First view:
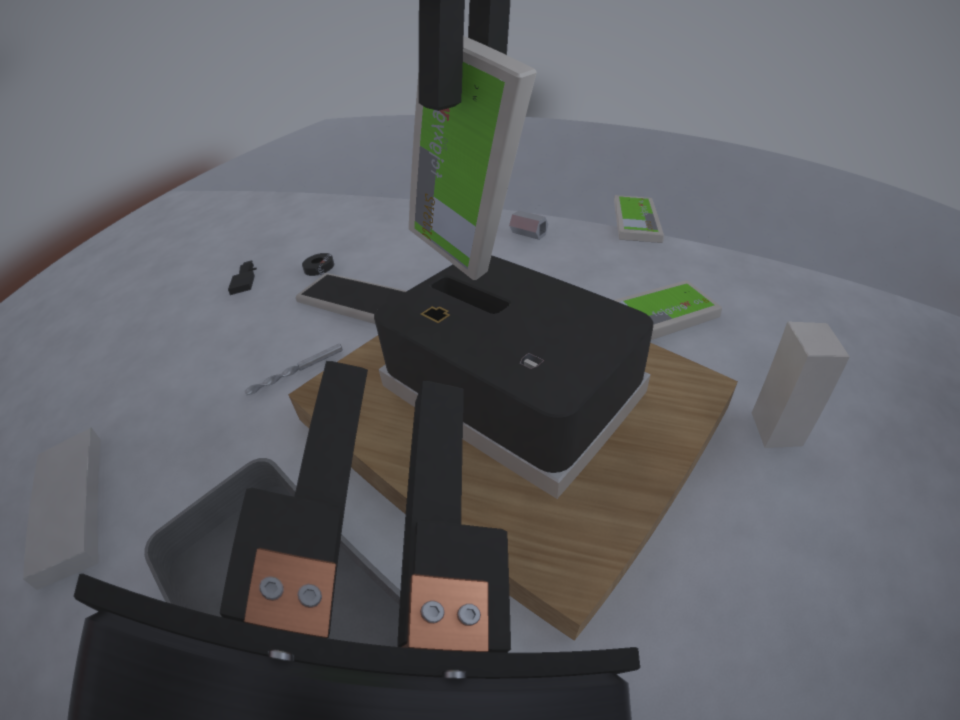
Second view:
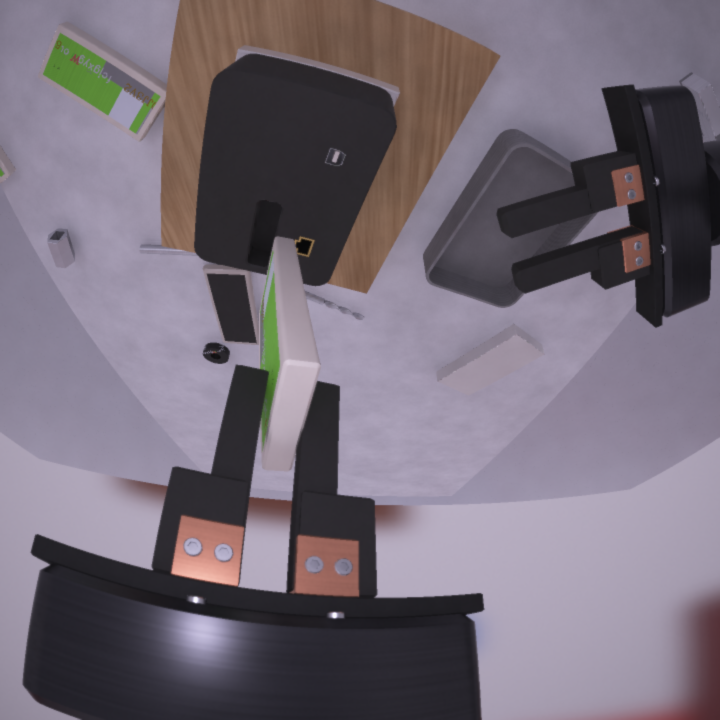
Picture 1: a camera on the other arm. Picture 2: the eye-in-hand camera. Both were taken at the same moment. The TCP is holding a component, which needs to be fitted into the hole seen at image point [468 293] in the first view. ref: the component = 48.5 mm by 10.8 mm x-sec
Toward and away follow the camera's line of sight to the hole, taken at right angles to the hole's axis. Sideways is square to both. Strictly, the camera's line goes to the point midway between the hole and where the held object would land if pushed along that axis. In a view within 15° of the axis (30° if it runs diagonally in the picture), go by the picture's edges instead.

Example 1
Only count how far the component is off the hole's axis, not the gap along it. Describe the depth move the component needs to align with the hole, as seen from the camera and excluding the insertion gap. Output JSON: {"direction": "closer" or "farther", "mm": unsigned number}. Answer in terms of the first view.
{"direction": "farther", "mm": 11}

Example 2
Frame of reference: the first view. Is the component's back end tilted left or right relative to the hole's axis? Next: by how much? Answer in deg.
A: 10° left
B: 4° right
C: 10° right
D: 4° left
C

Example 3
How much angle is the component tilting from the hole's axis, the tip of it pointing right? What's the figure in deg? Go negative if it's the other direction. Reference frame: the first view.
-10

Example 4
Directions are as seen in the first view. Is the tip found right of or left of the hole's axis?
left

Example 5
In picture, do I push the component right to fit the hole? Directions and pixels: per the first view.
Yes

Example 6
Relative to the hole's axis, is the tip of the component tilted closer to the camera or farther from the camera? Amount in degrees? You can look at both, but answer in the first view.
farther, 21°

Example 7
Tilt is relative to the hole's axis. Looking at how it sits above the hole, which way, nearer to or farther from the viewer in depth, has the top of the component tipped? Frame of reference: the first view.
Toward the viewer
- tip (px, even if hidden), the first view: (446, 249)
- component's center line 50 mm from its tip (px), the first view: (457, 173)
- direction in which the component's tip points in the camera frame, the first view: [-0.15, 0.51, 0.85]
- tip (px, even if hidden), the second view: (275, 278)
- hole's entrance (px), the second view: (262, 236)
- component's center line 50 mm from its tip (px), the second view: (278, 324)
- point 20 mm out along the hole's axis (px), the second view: (256, 257)
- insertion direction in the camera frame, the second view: [0.02, -0.83, 0.56]
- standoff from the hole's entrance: 34 mm
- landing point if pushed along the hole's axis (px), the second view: (285, 240)
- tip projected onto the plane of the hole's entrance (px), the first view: (453, 304)

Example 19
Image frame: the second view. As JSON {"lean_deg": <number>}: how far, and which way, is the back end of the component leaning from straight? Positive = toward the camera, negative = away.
{"lean_deg": 22}

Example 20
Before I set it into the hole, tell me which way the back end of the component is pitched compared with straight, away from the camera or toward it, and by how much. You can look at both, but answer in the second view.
Toward the camera by 22°
